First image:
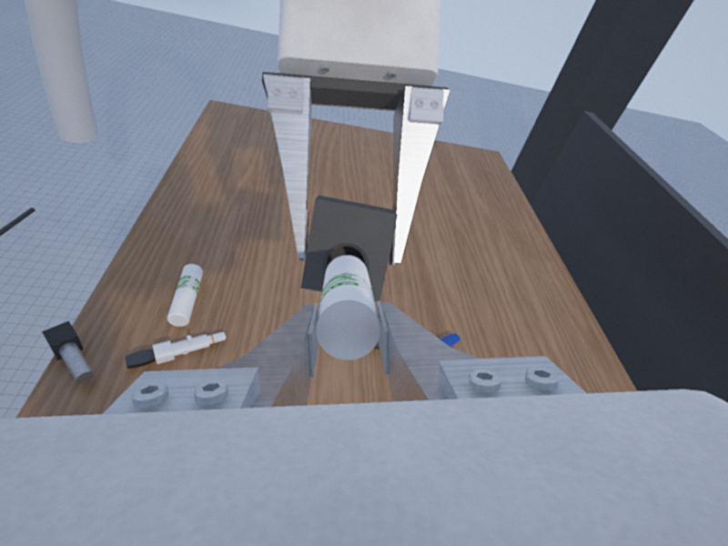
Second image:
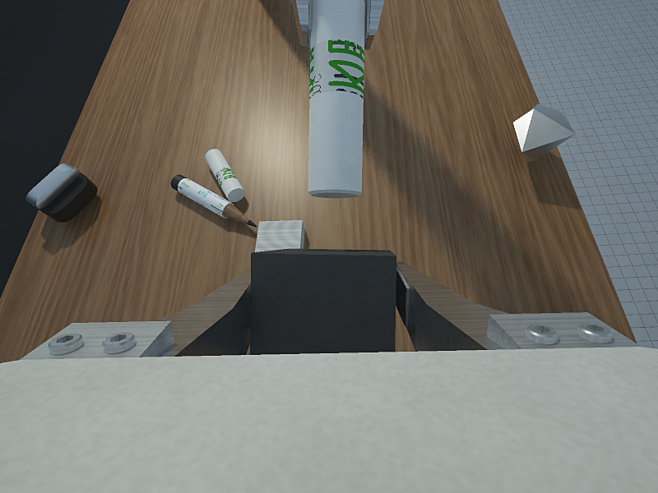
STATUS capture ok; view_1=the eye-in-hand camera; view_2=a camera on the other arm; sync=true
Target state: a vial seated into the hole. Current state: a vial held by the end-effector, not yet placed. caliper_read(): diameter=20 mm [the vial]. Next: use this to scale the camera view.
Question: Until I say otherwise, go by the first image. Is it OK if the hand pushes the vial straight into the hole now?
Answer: Yes. It's lined up and straight, so slide it straight in.
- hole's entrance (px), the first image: x=345, y=265
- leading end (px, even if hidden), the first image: x=346, y=275
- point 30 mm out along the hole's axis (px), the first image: x=346, y=280
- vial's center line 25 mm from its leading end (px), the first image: x=347, y=290
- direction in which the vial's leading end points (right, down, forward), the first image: [-0.05, -0.24, 0.97]
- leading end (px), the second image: x=334, y=195
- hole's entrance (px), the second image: x=334, y=250
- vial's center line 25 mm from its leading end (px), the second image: x=335, y=128
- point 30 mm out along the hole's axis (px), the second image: x=335, y=170
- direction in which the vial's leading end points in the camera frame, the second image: [-0.02, 1.00, 0.02]
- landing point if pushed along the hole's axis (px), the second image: x=334, y=250
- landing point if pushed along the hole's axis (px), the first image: x=346, y=266
